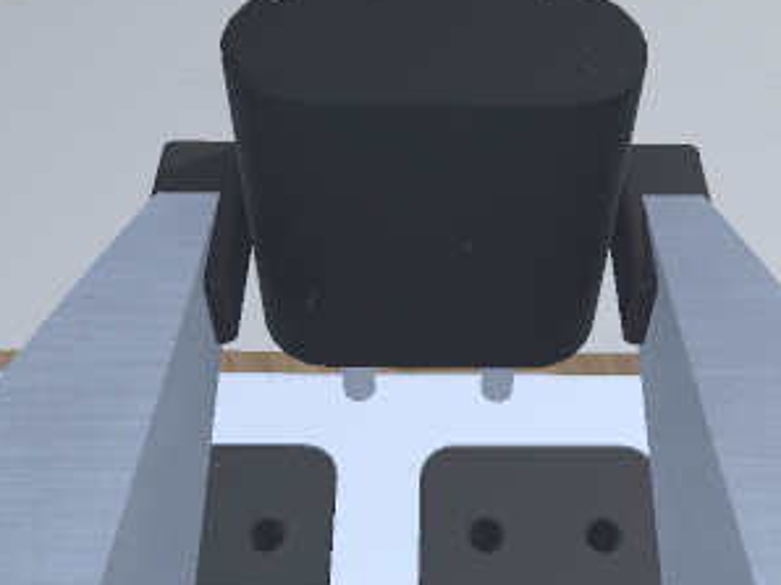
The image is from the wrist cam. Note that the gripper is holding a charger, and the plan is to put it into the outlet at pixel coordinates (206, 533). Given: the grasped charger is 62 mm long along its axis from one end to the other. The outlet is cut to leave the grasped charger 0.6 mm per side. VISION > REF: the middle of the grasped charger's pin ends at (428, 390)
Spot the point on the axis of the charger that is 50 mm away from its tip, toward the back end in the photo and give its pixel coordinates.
(433, 124)

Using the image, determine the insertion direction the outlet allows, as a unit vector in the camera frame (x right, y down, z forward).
[-0.02, 0.69, 0.72]

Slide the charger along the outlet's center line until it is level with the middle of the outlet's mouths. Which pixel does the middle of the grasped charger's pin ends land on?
(427, 511)

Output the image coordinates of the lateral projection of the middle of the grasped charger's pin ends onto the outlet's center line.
(167, 414)

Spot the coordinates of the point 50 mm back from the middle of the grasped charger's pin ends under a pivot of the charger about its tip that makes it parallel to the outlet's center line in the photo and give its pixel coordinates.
(430, 125)

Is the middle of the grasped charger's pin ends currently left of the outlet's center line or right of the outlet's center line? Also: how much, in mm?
right, 35.4 mm

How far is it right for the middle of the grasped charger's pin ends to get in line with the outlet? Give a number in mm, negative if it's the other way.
-35.4

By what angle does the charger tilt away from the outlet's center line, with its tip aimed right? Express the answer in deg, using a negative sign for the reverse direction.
-0.4

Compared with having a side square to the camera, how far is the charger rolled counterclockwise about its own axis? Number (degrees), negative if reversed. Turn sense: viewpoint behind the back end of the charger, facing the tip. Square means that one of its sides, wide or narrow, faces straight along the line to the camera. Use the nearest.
+0.6
